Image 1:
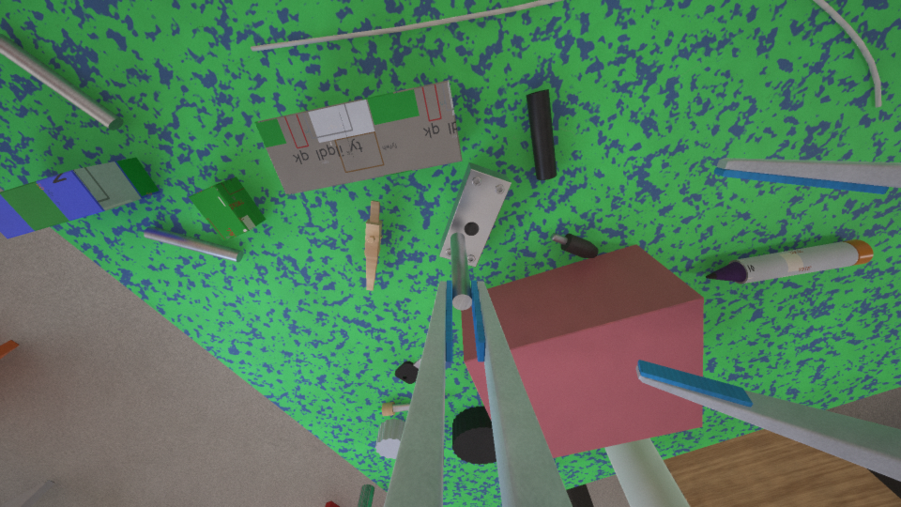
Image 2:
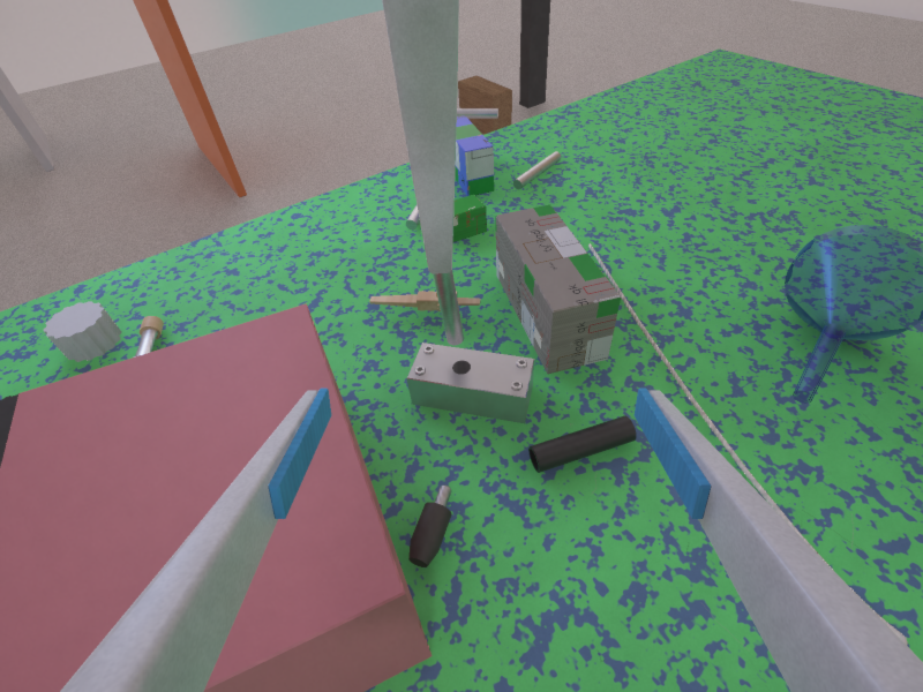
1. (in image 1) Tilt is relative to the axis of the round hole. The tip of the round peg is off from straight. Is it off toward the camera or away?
toward

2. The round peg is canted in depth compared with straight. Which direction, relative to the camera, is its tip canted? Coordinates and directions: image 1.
Toward the camera

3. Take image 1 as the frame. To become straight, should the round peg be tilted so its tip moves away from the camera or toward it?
It should be tilted so its tip moves away from the camera.

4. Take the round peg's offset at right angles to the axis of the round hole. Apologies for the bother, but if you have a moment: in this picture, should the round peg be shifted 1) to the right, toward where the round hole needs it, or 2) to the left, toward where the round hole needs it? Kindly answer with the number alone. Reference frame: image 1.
1

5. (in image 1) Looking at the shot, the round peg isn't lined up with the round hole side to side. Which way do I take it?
Right
